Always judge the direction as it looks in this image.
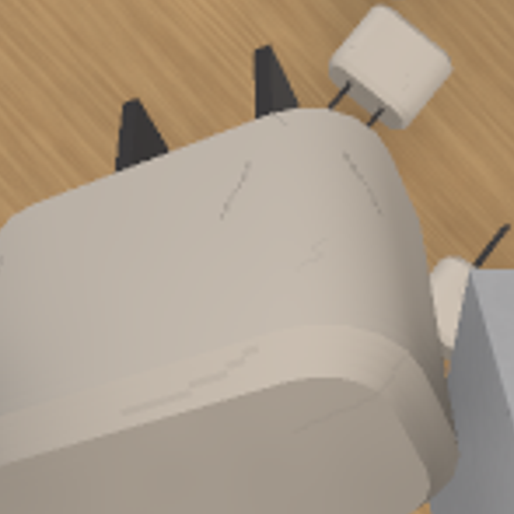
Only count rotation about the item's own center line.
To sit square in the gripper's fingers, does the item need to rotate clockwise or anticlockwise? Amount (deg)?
Clockwise, 26 degrees

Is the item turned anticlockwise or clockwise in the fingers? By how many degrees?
Anticlockwise, 26 degrees
